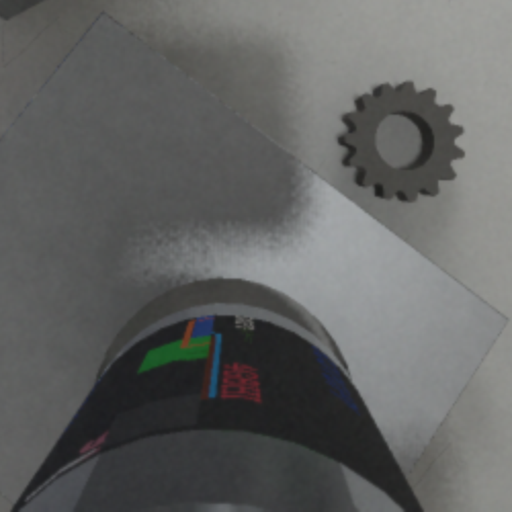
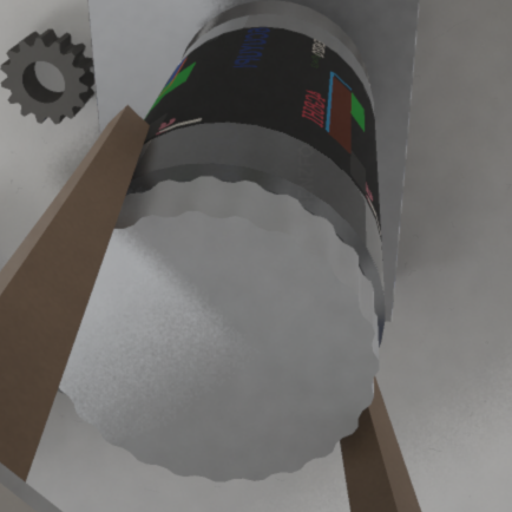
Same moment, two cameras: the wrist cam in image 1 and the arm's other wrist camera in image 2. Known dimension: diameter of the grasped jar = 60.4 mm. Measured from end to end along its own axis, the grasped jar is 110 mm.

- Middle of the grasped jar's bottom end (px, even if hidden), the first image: (226, 457)
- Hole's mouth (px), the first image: (223, 419)
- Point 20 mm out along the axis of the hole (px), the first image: (224, 452)
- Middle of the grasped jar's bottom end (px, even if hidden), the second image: (270, 112)
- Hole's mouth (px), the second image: (271, 97)
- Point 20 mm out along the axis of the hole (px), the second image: (264, 121)
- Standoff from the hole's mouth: 0.0171 m
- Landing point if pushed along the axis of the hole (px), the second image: (276, 92)
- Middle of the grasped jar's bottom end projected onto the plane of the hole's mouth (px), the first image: (225, 428)

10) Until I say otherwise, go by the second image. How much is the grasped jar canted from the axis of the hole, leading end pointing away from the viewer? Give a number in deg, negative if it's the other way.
-1

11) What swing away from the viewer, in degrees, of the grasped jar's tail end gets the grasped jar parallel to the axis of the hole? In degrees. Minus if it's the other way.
-1

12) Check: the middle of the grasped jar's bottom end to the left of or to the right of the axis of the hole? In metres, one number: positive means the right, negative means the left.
0.0009

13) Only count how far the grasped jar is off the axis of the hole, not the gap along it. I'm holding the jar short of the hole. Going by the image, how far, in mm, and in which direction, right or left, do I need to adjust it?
0.9 mm, left

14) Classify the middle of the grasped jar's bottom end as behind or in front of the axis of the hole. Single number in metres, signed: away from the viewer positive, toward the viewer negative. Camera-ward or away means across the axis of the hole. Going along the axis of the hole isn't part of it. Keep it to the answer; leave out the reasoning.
-0.0018

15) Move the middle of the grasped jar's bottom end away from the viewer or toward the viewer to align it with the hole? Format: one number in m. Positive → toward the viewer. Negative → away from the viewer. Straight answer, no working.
-0.0018

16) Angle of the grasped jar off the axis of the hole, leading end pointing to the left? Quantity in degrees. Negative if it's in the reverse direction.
1

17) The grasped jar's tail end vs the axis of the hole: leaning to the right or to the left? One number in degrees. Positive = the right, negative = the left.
1
